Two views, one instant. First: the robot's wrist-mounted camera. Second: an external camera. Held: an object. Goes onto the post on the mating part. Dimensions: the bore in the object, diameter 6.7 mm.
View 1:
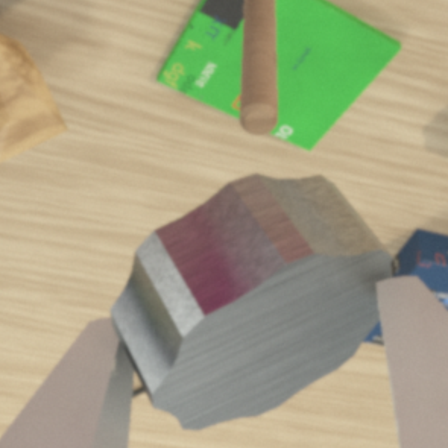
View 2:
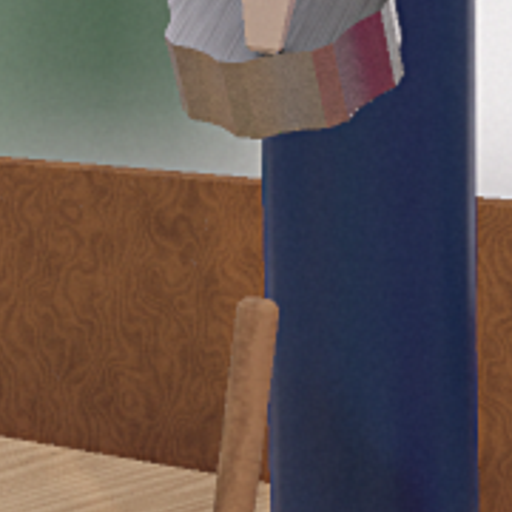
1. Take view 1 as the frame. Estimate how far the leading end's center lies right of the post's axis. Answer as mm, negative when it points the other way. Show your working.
Leading end at [232, 270], post at [258, 122]
Gap along the axis ≈ 33.9 mm
Pushed straight on, it lands at [239, 122]
Its miss has a component of 19.5 px left
Scale that way ≈ 6.12 px/mm
Offset = 19.5 / 6.12 = 3.2 mm
Answer: -3.2
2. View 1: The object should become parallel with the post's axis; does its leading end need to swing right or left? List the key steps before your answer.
Leading end at [232, 270]
10 mm back along its center line: [269, 327]
If it were straight, that would be at [230, 328]
The difference has a component of 39.1 px right
At about 8.09 px/mm, that's 39.1 / 8.09 = 4.8 mm
Its back end leans asin(4.8 / 10) = 29° that way, so its leading end points left
Answer: Right
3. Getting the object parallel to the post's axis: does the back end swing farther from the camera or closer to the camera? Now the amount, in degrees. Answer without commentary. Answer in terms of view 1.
Closer, 8 degrees
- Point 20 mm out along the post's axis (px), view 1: [257, 202]
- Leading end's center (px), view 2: [292, 75]
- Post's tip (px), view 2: [258, 300]
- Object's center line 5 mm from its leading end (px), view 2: [286, 47]
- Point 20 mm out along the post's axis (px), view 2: [274, 169]
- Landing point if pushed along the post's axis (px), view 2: [266, 297]
